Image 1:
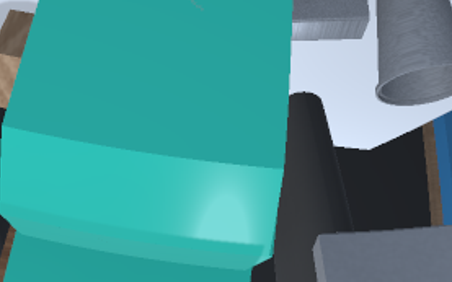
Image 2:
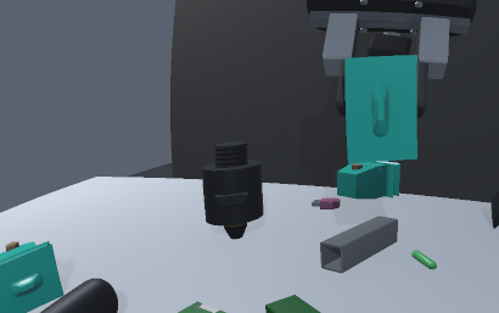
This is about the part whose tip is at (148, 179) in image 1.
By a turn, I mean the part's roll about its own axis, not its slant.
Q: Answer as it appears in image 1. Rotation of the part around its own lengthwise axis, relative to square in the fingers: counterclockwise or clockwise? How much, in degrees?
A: Clockwise, 5°

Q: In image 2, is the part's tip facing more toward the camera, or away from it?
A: Toward

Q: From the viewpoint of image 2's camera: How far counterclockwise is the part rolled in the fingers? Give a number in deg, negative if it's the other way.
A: 5
